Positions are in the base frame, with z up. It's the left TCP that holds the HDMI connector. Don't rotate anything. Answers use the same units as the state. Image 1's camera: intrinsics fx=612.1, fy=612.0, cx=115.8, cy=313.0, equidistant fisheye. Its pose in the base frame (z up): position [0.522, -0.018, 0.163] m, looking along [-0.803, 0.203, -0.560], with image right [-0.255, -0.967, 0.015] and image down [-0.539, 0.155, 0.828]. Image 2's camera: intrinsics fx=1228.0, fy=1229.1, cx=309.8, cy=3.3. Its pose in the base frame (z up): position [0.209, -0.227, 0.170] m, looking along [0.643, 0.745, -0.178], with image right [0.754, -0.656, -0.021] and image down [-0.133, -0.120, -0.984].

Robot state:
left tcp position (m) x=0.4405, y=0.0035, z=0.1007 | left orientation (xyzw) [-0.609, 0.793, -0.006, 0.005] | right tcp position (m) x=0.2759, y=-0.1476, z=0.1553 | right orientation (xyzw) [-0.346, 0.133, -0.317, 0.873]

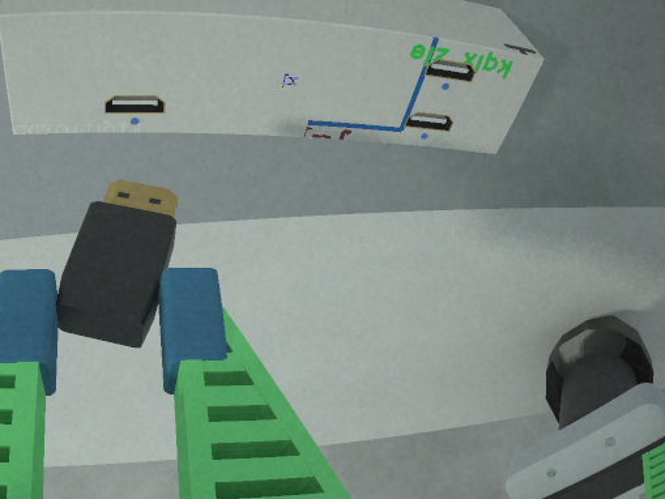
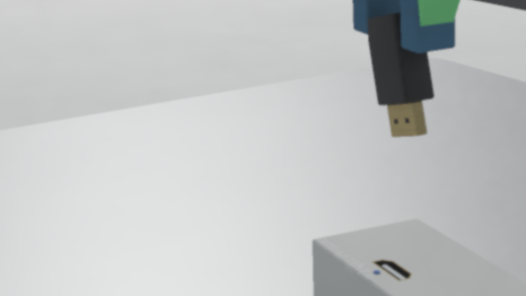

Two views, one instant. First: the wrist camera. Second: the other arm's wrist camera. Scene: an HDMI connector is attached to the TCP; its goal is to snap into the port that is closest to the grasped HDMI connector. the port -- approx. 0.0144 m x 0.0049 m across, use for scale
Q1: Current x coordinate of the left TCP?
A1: 0.4405
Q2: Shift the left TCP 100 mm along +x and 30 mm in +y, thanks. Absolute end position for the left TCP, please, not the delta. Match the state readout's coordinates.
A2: x=0.5405, y=0.0335, z=0.1007
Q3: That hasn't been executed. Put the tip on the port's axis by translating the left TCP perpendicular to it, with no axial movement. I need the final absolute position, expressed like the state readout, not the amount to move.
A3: x=0.4351, y=0.0052, z=0.1007
